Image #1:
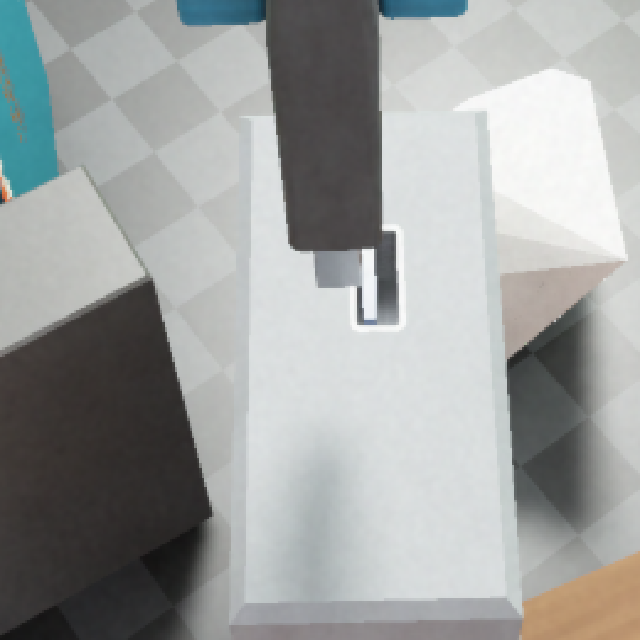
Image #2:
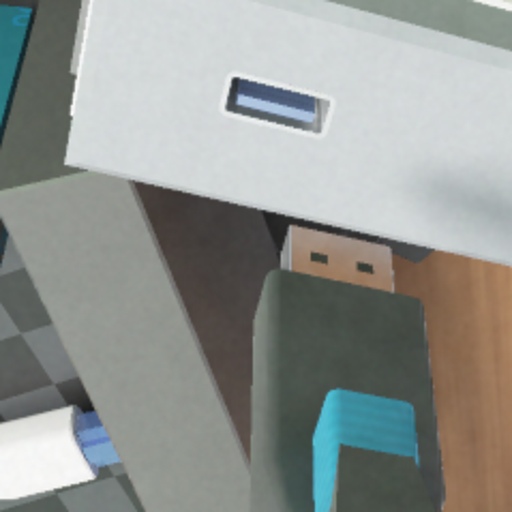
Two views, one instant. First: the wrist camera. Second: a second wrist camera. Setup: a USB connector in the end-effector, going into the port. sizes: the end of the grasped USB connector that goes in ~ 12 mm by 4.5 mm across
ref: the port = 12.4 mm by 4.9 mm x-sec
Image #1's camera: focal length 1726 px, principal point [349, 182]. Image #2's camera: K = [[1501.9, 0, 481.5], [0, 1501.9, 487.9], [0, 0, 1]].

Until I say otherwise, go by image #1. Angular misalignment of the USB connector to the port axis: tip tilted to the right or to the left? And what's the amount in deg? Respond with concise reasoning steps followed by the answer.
Tip at [337, 235]
30 mm back along its center line: [327, 60]
If it were straight, that would be at [327, 60]
The difference has a component of 0.0 px to the right
At about 11.75 px/mm, that's 0.0 / 11.75 = 0.0 mm
Its back end leans asin(0.0 / 30) = 0° that way
Answer: 0 deg
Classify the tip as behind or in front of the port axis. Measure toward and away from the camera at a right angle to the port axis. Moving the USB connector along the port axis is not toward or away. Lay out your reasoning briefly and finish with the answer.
Image #1: tip at [337, 235], port at [376, 277]
Image #2: tip at [335, 250], port at [277, 105]
Let g be the gap along the axis, d the offset away from image #1's camera, and s the offset to the right in image #1
s ≈ -4.0 mm
In image #1 it looks 4.3 mm out along the axis: 0.47 g + 0.88 d + 0.02 s = 4.3
In image #2 it looks 16.1 mm out along the axis: 0.48 g - 0.19 d - 0.86 s = 16.1
Solving: g = 23.4 mm, d = -7.5 mm
Answer: In front
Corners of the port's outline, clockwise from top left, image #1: [354, 230], [396, 229], [400, 325], [356, 326]
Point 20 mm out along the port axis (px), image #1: [374, 186]
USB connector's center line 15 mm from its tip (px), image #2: [339, 328]
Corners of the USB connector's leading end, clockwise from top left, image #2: [289, 223], [390, 245], [380, 277], [280, 255]
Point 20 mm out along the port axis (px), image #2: [277, 191]
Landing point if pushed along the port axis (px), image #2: [330, 146]
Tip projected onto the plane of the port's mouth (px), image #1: [344, 340]
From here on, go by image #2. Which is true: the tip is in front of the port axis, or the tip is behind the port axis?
Behind
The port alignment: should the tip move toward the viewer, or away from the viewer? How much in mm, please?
5.8 mm toward
